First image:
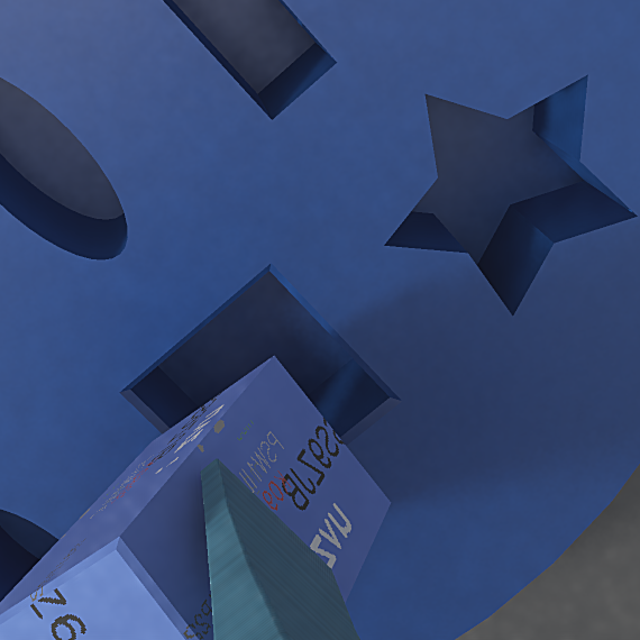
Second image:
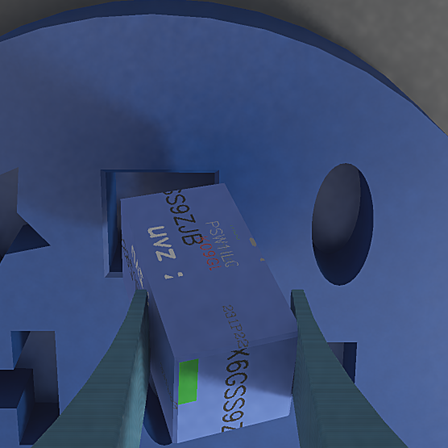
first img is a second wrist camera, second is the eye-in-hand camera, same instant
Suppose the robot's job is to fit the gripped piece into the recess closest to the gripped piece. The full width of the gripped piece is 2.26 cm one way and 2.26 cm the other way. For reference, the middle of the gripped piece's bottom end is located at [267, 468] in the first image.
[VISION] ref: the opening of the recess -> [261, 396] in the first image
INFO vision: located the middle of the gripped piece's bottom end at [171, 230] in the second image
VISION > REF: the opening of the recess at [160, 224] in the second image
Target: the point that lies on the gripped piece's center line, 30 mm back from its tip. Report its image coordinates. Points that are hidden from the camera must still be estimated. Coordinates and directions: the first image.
[174, 602]

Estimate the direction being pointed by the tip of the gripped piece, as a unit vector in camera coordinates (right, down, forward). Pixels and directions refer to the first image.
[0.41, -0.25, 0.88]

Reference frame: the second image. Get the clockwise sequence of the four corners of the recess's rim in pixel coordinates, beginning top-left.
[104, 173], [214, 174], [214, 274], [108, 273]

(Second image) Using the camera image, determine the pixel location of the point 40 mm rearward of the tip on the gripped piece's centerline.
[228, 371]

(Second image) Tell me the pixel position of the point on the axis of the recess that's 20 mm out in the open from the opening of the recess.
[153, 262]

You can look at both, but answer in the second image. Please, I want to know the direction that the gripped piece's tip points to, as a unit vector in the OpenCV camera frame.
[-0.30, -0.53, 0.79]

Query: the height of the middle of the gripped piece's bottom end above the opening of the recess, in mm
10.8 mm

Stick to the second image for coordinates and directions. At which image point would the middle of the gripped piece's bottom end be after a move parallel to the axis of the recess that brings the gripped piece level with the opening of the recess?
[174, 211]

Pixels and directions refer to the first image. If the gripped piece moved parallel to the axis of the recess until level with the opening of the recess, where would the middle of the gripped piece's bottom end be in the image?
[259, 428]

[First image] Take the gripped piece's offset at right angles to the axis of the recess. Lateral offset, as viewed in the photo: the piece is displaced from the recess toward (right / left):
Left

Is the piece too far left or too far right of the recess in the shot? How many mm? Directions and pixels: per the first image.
Left, 1.2 mm

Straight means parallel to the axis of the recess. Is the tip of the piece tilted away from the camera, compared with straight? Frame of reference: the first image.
Yes

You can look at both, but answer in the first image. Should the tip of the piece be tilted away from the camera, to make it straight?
No

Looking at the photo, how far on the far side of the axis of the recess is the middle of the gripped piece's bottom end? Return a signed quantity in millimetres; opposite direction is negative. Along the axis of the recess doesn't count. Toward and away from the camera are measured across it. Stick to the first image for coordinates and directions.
4.5

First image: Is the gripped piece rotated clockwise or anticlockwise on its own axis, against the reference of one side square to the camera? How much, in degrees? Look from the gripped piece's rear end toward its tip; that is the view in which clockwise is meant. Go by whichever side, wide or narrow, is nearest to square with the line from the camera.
clockwise, 18°

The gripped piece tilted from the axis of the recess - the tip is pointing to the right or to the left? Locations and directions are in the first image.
right

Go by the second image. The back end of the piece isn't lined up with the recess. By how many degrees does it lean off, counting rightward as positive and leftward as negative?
+20°

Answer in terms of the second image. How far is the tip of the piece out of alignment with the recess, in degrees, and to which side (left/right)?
20 degrees, left

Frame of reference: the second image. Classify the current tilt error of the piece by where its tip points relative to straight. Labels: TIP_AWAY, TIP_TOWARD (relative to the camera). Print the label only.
TIP_TOWARD

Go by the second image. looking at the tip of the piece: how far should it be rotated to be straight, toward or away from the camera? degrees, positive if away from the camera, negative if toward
+15°
